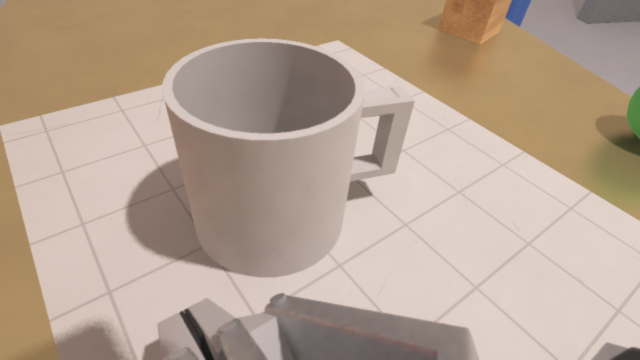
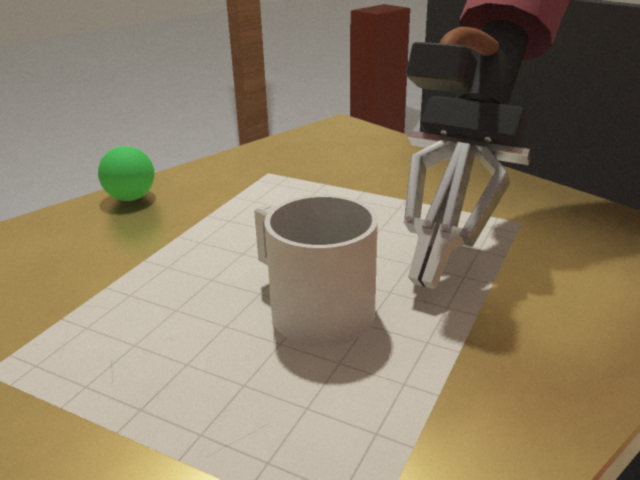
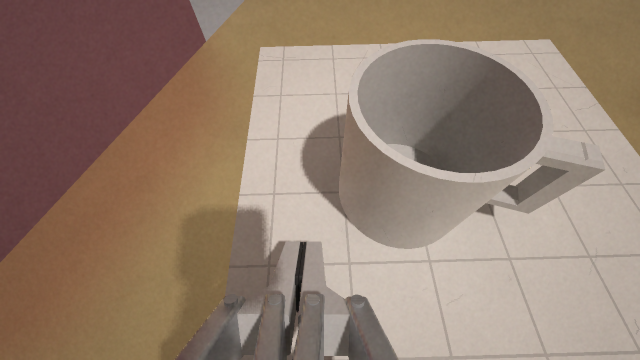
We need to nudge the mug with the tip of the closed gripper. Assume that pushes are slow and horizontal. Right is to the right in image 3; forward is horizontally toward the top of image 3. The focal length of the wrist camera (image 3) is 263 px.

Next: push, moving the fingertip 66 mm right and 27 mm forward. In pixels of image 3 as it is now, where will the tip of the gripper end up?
[424, 207]

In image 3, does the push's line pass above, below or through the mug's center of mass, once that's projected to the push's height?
Below it

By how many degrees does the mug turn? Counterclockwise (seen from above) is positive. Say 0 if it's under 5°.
28
